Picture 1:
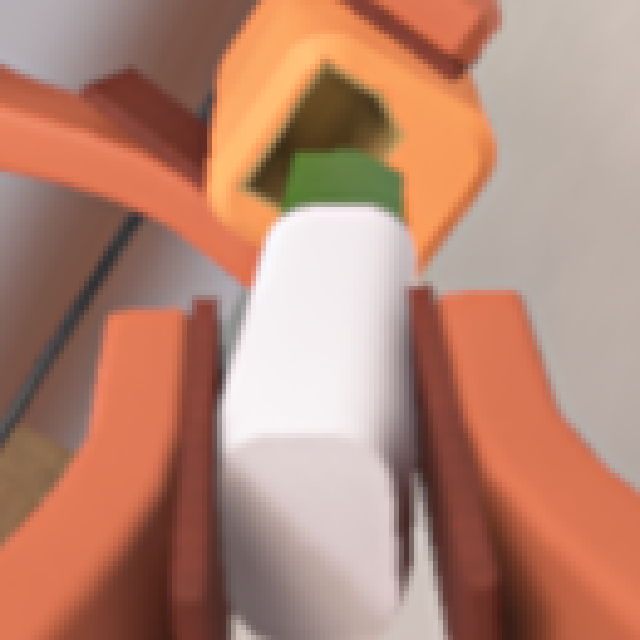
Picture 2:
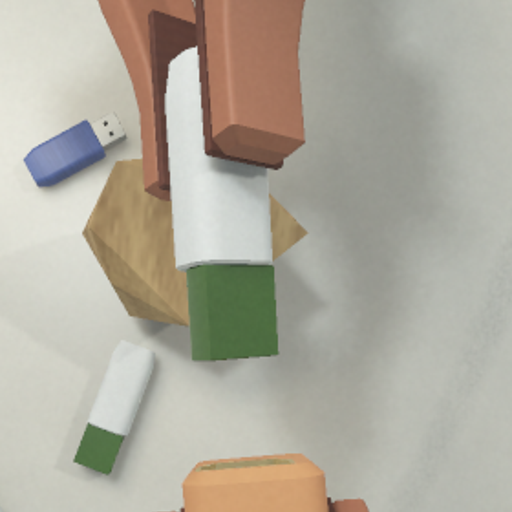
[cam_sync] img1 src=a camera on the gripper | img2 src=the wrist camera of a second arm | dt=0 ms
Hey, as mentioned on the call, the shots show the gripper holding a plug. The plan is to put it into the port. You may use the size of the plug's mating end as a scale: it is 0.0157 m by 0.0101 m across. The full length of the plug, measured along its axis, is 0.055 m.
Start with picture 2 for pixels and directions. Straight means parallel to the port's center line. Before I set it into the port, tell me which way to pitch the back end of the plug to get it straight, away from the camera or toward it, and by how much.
Away from the camera by 6°
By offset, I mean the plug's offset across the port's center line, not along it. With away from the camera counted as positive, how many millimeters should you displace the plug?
-1.7 mm
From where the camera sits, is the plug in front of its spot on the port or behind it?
behind
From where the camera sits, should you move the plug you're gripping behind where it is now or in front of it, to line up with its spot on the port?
In front
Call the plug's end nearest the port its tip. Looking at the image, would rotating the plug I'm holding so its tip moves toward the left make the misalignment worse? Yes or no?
Yes
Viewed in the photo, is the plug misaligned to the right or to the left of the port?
Left
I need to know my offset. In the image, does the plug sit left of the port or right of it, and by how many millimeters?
Left of it, 0.9 mm
